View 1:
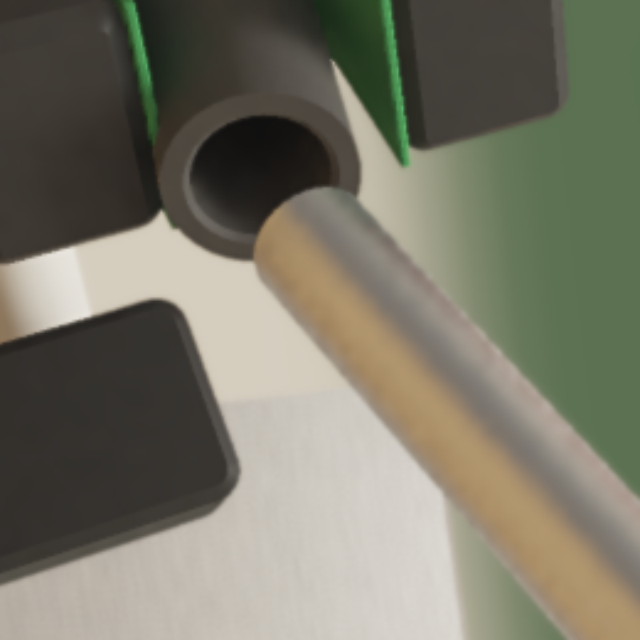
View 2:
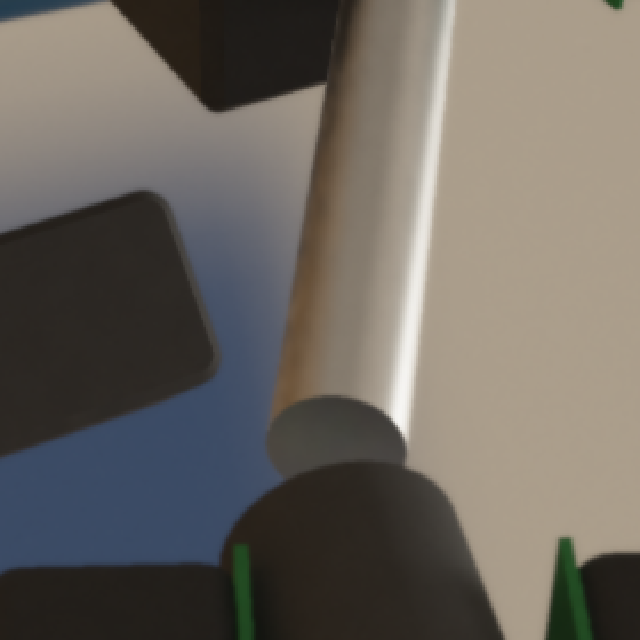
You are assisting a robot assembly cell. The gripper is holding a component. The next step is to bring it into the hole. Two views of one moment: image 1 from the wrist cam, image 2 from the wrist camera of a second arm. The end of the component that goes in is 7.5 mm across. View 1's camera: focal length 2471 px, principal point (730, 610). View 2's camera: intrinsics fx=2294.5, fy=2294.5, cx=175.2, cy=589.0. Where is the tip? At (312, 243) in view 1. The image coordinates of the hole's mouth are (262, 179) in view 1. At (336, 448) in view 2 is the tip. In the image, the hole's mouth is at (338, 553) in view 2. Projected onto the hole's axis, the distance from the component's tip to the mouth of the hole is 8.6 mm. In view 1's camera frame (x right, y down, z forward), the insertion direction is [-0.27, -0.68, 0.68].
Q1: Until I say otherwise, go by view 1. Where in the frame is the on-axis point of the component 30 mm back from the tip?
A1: (582, 545)

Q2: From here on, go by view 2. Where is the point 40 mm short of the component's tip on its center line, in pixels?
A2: (395, 21)

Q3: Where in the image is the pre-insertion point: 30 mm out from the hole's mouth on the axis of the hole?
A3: (222, 201)

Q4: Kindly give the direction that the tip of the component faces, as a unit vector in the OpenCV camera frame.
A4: [-0.14, 0.73, -0.67]

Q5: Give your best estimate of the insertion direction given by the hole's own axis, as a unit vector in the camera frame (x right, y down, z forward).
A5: [0.18, 0.70, -0.69]

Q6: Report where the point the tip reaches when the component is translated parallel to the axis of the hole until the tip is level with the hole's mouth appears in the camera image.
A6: (374, 561)

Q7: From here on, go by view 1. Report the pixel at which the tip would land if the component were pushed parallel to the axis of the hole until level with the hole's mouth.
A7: (290, 161)

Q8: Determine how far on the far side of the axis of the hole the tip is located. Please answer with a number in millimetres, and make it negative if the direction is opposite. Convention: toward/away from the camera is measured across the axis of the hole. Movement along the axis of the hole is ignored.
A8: -0.8

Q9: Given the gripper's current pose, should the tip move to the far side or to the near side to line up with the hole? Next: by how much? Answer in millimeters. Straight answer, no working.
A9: far side, 0.8 mm

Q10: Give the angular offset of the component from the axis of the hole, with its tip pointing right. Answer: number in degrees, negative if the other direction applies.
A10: -18

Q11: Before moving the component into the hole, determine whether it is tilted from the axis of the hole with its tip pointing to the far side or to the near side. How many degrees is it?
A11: near side, 3 degrees

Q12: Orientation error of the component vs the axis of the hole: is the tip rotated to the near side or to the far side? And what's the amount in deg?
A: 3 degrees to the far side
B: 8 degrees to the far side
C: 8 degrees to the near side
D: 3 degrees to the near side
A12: D
